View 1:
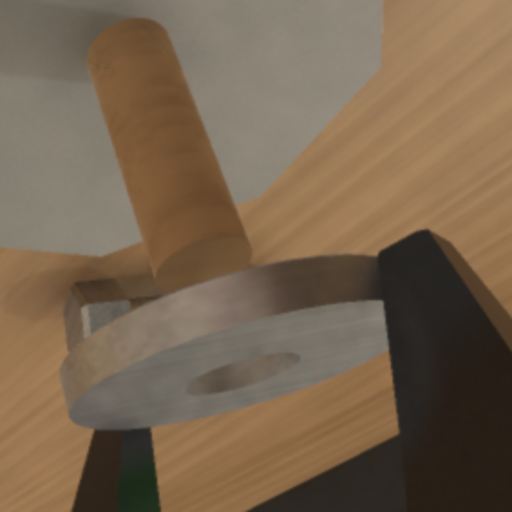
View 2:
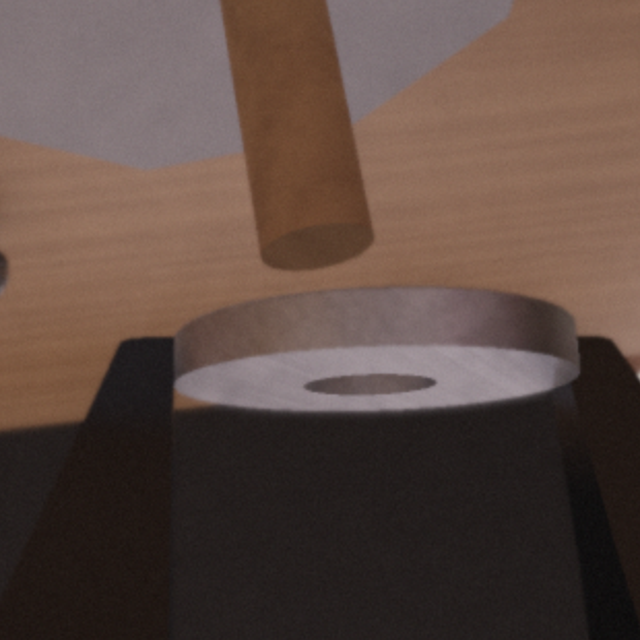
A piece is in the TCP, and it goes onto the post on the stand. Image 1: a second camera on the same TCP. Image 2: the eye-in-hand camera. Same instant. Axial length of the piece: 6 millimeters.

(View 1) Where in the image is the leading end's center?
(228, 333)
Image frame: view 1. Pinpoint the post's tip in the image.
(203, 266)
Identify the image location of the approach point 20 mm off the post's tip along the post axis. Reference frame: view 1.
(244, 382)
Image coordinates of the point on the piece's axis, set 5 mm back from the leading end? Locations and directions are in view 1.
(239, 367)
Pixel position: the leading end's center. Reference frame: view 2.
(367, 337)
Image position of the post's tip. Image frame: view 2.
(317, 248)
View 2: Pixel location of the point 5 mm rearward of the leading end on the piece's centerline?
(368, 376)
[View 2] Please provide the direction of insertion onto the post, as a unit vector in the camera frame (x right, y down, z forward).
[-0.13, -0.95, 0.29]
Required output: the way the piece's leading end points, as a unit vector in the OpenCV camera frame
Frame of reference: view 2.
[0.00, -0.98, 0.20]
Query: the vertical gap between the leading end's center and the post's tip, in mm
14.4 mm
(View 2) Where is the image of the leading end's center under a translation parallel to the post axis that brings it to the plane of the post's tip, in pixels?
(347, 232)
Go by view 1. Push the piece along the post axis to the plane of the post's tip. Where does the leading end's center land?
(198, 249)
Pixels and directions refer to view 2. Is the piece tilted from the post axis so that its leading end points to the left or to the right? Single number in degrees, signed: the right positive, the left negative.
8.2
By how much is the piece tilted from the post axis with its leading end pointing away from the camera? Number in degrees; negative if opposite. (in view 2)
-4.1
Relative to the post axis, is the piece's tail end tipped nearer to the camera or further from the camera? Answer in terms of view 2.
Further
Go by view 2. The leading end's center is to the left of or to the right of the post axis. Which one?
Right
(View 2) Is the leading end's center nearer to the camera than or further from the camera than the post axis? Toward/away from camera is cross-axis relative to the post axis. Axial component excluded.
Nearer
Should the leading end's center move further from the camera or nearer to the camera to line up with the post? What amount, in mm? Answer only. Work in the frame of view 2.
Further, 3.4 mm
